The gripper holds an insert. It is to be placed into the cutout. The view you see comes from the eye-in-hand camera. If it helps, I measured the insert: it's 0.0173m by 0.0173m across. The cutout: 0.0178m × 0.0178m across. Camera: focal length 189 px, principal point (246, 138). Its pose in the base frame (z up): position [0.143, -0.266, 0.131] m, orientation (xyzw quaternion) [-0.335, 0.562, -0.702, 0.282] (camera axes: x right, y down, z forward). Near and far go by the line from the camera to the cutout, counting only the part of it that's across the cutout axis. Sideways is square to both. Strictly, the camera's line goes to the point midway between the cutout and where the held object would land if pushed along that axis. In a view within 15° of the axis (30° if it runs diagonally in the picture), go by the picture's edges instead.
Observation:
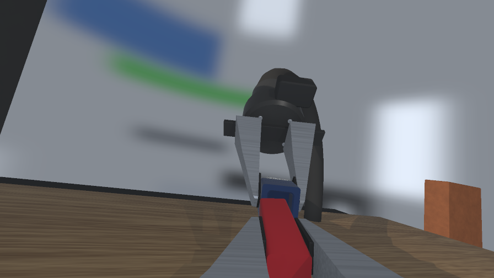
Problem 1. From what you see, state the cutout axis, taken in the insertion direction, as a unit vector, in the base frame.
[0.78, -0.61, 0.12]
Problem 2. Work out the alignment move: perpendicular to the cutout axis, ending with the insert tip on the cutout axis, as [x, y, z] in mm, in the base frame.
[-4.3, -5.3, 1.1]
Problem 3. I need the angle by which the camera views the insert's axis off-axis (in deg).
27
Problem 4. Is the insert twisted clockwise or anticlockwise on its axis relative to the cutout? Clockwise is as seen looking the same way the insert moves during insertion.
anticlockwise
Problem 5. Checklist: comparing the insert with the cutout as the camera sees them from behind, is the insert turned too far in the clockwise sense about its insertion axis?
No
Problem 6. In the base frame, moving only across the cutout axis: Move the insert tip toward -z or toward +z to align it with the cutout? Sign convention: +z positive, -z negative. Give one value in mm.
+1.1
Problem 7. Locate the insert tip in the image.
(272, 210)
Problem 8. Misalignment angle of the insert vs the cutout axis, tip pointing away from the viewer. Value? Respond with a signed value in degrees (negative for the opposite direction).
-6
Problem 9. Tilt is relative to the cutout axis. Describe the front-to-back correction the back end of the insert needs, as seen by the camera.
Leaning toward the camera
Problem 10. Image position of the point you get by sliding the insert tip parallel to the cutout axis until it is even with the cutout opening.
(270, 204)
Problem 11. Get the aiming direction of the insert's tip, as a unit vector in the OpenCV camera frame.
[0.01, -0.10, 1.00]
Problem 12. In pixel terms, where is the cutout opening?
(279, 204)
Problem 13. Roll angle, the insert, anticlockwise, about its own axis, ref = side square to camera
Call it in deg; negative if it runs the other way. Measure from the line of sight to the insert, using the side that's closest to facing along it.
-15
